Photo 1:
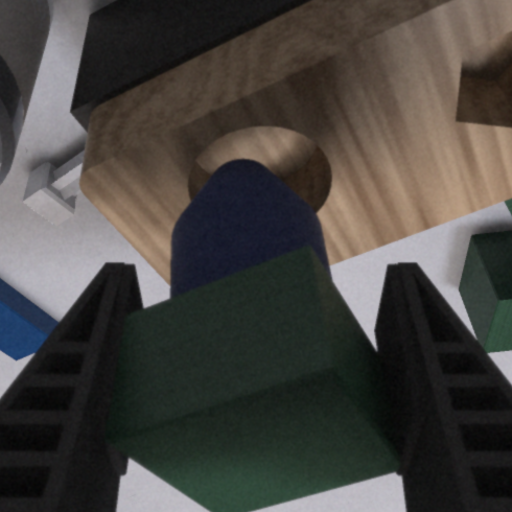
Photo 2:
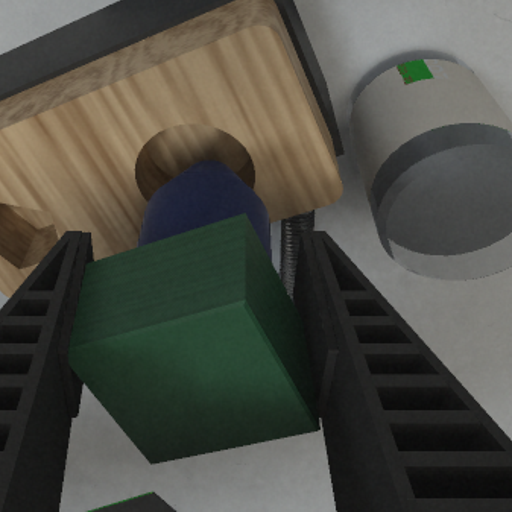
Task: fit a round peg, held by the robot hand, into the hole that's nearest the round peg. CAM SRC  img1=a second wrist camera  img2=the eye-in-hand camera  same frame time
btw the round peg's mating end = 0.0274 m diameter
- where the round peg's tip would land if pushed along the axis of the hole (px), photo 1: (241, 182)
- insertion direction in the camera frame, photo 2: [0.08, -0.52, 0.85]
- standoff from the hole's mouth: 0.1 mm
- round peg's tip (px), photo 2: (210, 181)
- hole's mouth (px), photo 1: (260, 186)
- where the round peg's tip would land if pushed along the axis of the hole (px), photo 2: (210, 181)
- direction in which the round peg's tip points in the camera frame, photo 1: [-0.08, -0.73, 0.68]
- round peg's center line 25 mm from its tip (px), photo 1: (250, 277)

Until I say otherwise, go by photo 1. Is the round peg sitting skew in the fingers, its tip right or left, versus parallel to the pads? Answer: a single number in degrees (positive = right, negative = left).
-5

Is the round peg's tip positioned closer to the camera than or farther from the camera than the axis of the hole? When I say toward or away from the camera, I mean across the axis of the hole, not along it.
closer

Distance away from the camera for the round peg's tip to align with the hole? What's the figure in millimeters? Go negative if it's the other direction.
1.5
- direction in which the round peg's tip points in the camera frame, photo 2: [0.08, -0.52, 0.85]
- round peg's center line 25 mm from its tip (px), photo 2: (204, 252)
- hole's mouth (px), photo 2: (194, 176)
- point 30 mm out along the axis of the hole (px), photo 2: (183, 263)
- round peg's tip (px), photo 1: (241, 183)

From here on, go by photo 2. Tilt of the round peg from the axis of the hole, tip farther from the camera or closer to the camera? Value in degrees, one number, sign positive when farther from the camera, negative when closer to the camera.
0

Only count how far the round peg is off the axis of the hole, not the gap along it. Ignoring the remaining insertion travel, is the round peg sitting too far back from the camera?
Yes.

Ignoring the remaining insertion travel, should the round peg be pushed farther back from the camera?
No.
